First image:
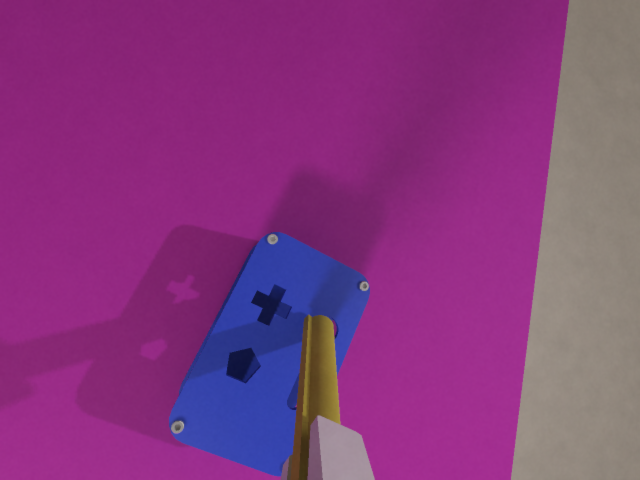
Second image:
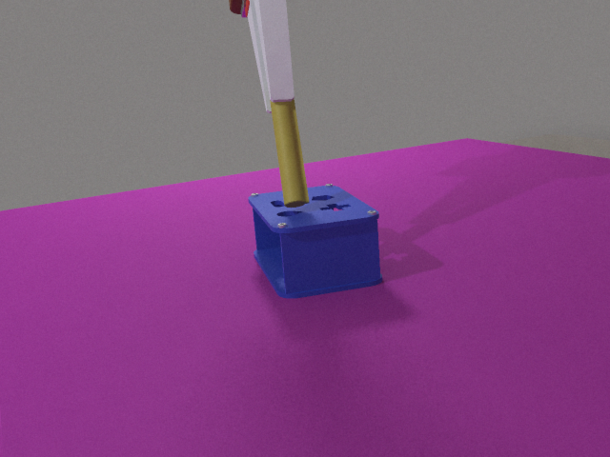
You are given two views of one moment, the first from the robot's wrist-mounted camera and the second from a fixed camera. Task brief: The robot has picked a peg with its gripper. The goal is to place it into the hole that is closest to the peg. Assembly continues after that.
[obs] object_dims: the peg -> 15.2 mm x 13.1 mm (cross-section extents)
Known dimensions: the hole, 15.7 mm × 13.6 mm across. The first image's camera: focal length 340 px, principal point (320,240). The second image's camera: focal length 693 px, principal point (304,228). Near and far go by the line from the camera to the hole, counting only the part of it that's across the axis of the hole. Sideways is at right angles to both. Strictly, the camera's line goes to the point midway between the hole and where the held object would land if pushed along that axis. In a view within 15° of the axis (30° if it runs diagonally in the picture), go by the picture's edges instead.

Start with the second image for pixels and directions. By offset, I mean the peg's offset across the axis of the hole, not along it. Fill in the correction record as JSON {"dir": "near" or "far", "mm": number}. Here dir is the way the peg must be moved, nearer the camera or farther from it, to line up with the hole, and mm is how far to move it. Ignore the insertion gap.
{"dir": "near", "mm": 0.8}
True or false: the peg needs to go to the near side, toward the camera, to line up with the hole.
True
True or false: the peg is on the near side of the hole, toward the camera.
False
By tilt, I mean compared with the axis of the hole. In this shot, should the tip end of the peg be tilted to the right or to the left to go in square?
It should be tilted to the left.
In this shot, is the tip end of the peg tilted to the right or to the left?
It's tilted to the right.
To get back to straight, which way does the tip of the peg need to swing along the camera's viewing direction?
Away from the camera
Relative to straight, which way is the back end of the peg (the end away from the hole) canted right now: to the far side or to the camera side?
Far side
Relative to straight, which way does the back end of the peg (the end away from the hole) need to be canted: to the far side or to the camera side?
Camera side
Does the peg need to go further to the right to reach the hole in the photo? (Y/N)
N
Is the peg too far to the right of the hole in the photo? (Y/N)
Y
